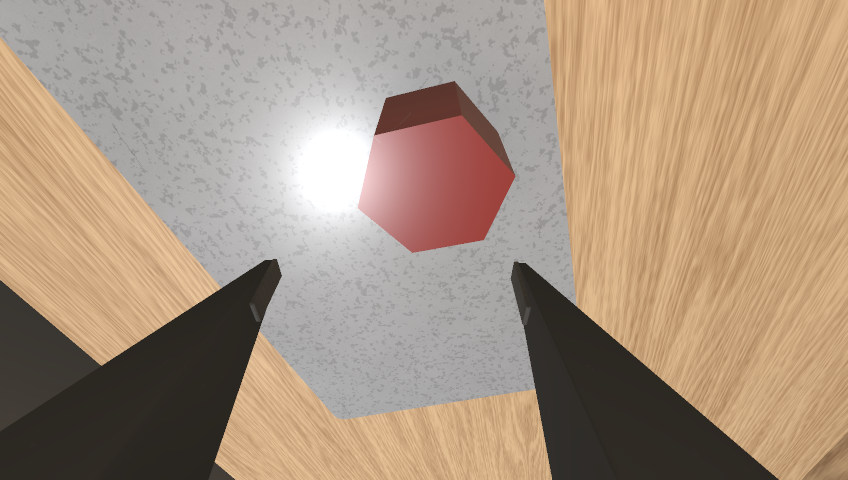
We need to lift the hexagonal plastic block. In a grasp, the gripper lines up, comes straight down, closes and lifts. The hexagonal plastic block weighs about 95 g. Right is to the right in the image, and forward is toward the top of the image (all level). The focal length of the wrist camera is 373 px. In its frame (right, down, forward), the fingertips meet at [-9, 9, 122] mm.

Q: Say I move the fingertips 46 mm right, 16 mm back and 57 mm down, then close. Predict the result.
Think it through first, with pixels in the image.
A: Open fingertips: [422, 214] and [583, 215]
Their height above the table: 18 mm
Way in: a finger hits the hexagonal plastic block at [421, 240].
Answer: A finger hits the hexagonal plastic block on the way in.
